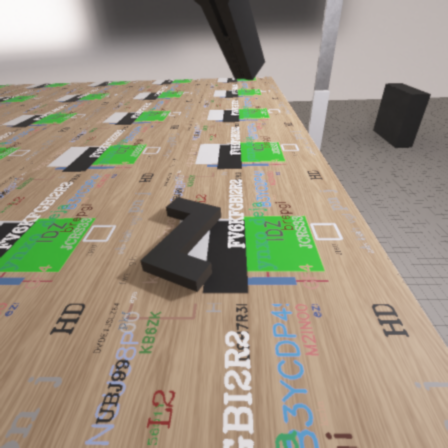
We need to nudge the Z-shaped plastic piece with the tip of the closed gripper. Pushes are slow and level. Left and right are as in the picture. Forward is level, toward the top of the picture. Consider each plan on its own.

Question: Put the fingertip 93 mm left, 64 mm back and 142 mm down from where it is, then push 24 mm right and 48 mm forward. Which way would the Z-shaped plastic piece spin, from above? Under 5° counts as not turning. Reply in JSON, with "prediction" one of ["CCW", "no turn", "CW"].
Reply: {"prediction": "no turn"}

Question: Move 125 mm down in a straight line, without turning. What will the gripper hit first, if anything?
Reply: Nothing

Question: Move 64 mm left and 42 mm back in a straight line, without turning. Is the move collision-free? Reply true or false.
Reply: true
